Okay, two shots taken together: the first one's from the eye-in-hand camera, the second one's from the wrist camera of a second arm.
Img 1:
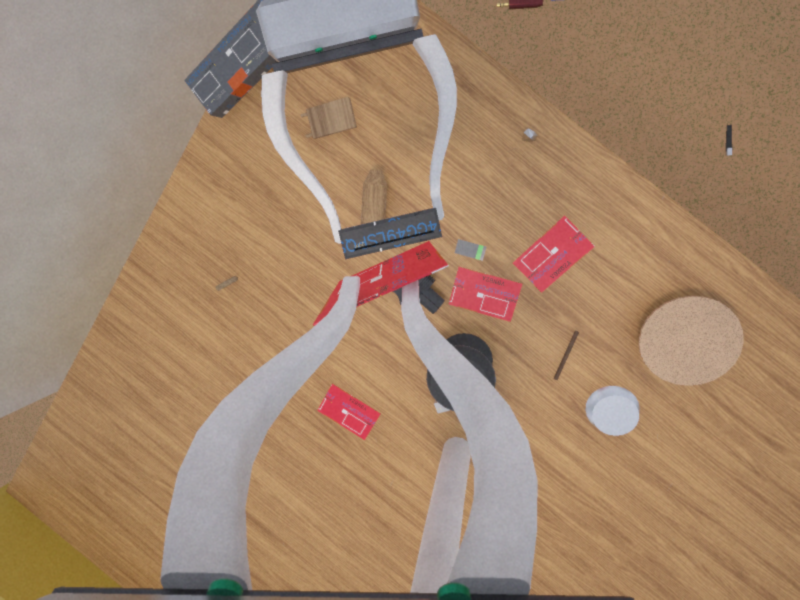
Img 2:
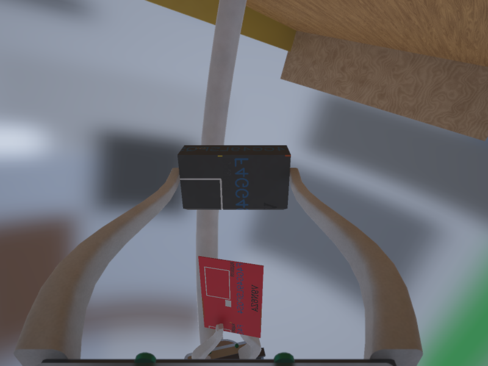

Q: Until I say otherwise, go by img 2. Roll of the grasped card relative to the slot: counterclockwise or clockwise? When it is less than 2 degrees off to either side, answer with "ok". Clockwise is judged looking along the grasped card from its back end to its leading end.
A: counterclockwise

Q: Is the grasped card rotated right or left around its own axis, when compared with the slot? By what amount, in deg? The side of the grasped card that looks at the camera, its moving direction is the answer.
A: left, 11 degrees

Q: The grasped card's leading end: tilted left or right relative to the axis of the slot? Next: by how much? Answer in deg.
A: 0 degrees

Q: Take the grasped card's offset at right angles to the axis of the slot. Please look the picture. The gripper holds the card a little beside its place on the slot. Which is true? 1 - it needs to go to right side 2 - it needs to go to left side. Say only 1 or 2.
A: 1

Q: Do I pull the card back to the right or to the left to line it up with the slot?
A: right

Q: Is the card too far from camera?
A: Yes

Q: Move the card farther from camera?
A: No

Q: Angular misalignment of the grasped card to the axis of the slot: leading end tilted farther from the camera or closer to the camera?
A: closer

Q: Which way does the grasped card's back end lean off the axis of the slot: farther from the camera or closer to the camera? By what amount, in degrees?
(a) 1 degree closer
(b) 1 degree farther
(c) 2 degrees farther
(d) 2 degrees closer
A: c

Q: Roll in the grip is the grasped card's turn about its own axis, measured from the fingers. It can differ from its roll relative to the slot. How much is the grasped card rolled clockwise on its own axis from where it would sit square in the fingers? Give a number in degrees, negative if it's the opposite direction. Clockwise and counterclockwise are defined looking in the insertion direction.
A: -26
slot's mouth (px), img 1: (393, 240)
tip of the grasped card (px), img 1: (384, 261)
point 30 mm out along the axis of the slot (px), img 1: (394, 243)
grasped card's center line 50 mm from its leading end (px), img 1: (382, 277)
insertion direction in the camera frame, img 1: [-0.03, -0.17, 0.98]
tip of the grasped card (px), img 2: (230, 260)
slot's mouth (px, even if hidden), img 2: (238, 200)
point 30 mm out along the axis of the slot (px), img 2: (238, 236)
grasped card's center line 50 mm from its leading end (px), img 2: (231, 305)
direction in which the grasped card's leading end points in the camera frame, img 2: [0.01, -0.90, -0.43]
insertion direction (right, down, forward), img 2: [0.00, -0.92, -0.40]
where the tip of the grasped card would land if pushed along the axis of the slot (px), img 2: (228, 196)
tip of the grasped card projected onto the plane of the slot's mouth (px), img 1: (385, 252)
